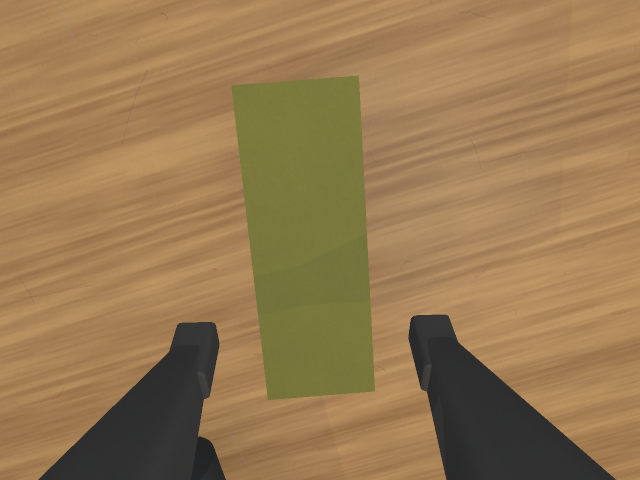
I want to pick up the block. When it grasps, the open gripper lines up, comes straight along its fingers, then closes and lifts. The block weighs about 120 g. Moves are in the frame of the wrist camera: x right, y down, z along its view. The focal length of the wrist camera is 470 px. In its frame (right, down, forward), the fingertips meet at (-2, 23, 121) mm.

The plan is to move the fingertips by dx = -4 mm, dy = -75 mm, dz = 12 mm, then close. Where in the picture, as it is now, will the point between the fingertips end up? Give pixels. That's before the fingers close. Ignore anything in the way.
(300, 57)

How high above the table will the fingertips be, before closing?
28 mm

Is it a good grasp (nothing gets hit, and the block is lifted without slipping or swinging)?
Yes.
